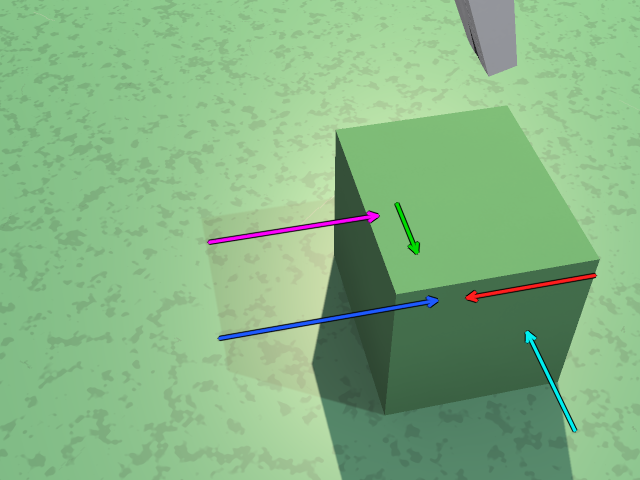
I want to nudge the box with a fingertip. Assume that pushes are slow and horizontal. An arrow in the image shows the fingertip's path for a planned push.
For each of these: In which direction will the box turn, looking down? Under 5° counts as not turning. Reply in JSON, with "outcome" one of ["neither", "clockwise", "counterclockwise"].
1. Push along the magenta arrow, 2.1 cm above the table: {"outcome": "clockwise"}
